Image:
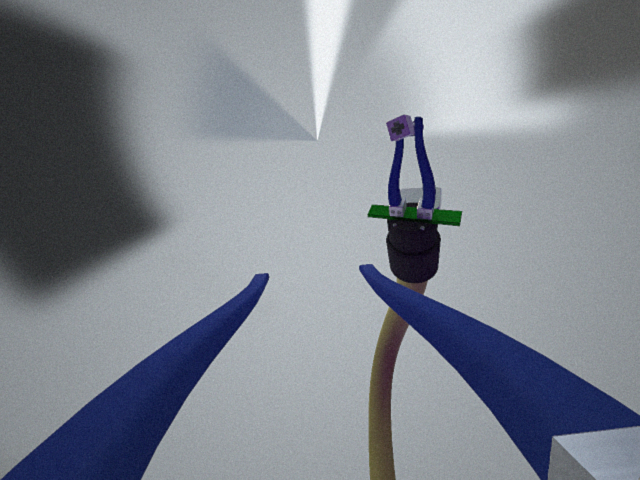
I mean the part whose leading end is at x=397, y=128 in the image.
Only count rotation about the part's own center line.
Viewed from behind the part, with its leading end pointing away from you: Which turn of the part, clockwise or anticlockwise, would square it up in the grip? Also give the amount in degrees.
Anticlockwise, 18°
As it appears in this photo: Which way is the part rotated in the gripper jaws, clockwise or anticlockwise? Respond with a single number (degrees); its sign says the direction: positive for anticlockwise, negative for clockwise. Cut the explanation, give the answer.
+18
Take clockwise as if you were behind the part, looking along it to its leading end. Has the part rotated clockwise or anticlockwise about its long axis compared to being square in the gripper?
Clockwise
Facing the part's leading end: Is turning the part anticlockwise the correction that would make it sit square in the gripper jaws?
No
